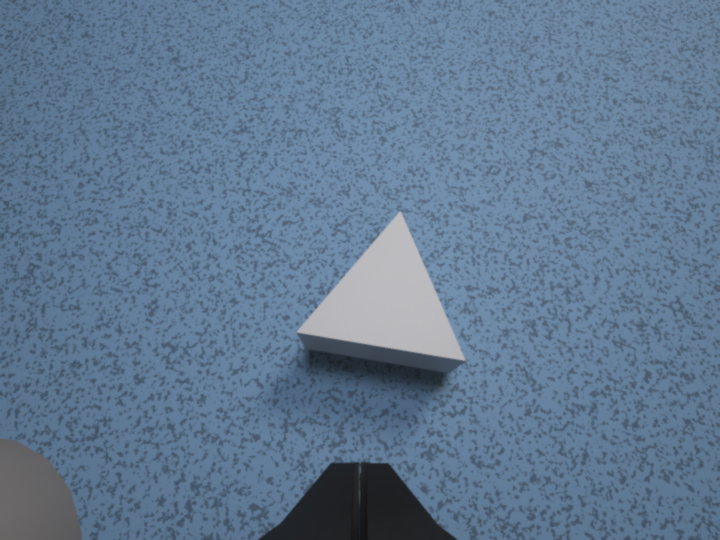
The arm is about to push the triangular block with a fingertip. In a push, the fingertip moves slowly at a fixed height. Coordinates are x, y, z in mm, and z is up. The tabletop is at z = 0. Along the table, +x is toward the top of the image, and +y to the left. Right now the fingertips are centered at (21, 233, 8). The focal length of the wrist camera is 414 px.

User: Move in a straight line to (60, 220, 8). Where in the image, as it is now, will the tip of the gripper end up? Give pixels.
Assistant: (407, 316)

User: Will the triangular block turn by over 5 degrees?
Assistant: Yes

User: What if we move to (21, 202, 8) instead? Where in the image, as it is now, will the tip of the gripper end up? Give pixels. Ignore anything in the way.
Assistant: (487, 474)
